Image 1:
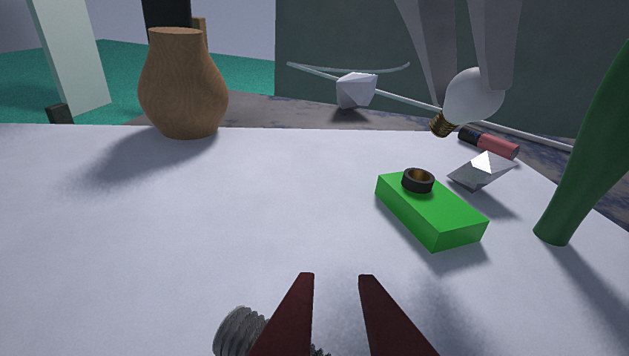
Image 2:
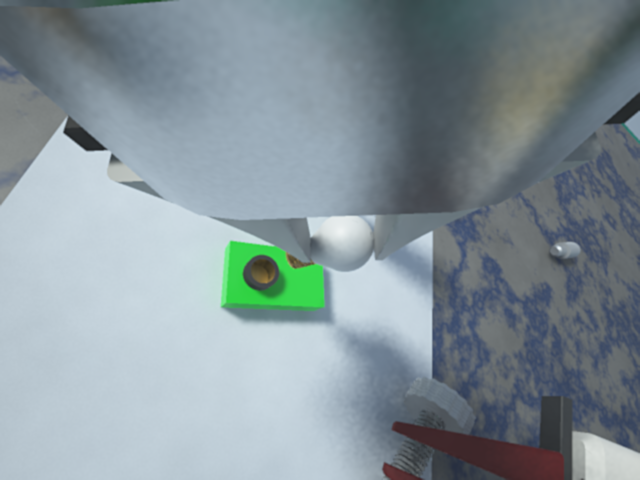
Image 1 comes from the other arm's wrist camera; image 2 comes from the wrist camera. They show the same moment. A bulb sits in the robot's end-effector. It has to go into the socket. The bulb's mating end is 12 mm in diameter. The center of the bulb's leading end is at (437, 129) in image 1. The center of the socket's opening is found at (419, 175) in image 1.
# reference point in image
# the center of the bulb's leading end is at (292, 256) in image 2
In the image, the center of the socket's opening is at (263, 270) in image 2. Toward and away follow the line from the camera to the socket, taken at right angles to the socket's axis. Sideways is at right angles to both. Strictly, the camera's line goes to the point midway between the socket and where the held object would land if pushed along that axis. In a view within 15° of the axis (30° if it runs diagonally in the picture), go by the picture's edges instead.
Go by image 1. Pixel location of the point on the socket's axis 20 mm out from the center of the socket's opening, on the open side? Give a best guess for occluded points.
(428, 145)

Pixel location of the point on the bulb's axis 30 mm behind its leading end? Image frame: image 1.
(479, 89)

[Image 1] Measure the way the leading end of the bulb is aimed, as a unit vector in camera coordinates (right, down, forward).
[-0.28, 0.46, 0.84]

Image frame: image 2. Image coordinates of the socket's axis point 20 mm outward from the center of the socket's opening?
(275, 259)

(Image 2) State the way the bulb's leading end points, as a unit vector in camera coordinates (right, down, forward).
[-0.85, 0.24, 0.47]

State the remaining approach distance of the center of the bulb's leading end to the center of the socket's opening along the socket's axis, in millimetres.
31.4 mm

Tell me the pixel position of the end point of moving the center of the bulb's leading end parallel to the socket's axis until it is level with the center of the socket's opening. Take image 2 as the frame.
(270, 274)

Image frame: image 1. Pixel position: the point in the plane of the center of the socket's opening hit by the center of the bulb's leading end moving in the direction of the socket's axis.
(422, 179)

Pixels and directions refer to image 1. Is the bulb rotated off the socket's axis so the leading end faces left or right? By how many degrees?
left, 23 degrees

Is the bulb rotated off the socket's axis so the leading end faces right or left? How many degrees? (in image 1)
left, 23 degrees

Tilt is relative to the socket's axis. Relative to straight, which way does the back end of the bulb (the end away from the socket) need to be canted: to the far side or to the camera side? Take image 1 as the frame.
Far side

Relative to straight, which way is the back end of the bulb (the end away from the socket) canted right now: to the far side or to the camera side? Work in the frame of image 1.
Camera side

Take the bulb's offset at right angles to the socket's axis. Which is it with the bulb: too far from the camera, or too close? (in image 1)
Too close to the camera, 4.0 mm.

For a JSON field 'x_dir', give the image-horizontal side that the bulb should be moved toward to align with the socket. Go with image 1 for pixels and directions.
left

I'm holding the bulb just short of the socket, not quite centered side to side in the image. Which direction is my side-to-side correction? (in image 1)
Leftward.

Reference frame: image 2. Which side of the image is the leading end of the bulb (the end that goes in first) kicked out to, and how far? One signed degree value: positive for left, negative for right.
32°

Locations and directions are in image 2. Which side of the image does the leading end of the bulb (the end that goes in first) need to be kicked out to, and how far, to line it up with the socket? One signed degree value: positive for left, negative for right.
-32°
